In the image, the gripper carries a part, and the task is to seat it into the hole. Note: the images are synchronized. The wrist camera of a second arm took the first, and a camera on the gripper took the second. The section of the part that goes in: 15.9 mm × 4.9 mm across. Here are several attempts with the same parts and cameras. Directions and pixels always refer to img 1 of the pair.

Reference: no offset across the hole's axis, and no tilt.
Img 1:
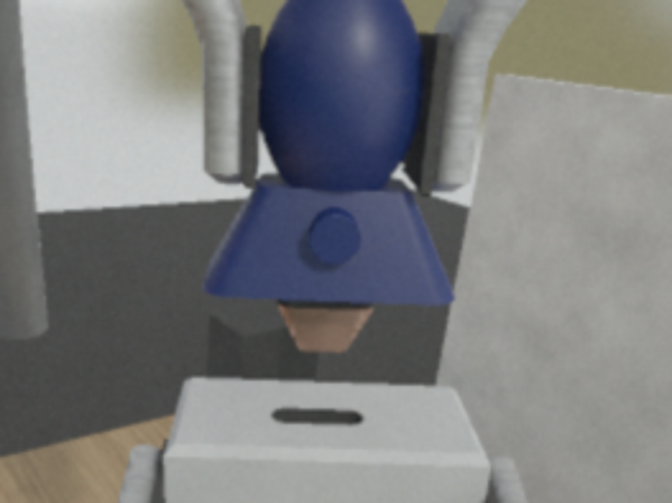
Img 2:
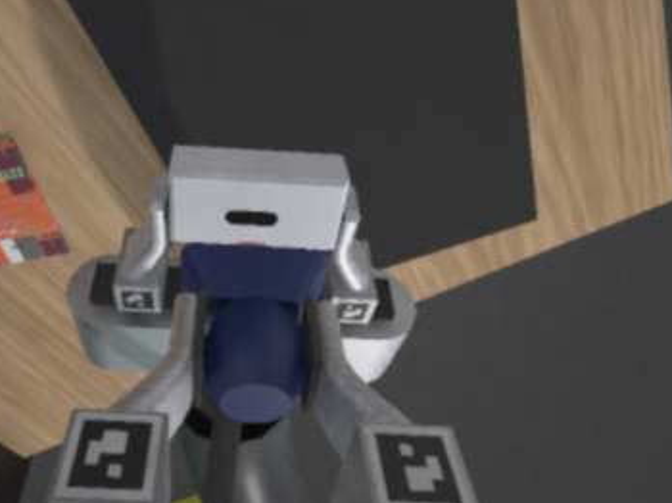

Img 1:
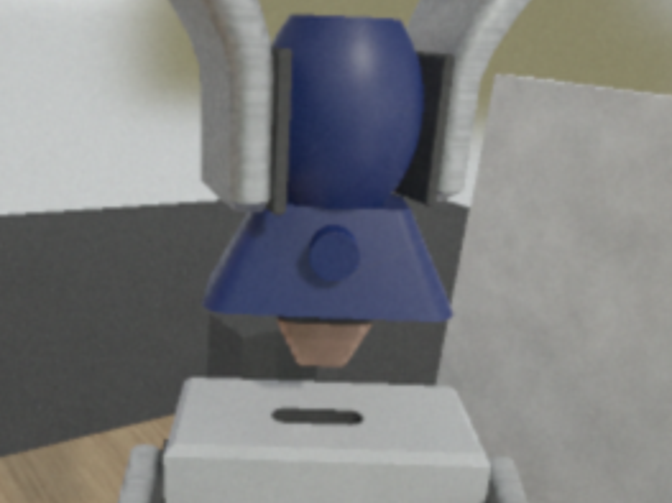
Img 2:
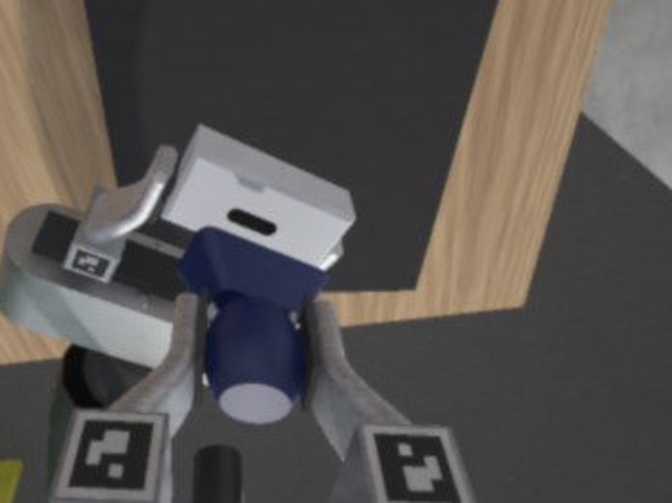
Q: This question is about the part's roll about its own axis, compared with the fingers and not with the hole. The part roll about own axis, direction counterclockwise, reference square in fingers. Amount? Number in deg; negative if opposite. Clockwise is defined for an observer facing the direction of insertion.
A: -23
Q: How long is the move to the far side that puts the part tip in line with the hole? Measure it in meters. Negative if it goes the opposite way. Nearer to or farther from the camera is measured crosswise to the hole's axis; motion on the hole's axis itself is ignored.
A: 0.000
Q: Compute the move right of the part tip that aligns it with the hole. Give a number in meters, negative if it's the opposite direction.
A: 0.000
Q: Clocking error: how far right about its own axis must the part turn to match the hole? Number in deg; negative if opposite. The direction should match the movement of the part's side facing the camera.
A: 0
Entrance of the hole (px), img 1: (317, 416)
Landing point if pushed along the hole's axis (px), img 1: (317, 417)
